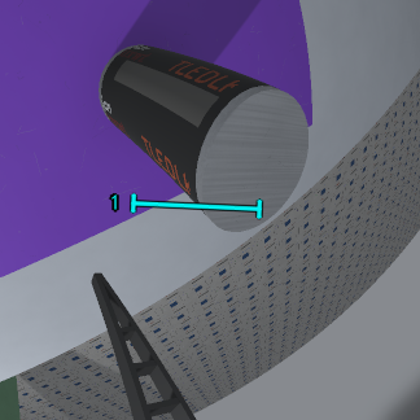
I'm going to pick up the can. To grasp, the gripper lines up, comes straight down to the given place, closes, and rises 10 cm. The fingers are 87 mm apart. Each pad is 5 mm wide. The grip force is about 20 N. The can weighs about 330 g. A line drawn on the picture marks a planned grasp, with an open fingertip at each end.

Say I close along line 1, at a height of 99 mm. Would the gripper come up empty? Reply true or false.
true
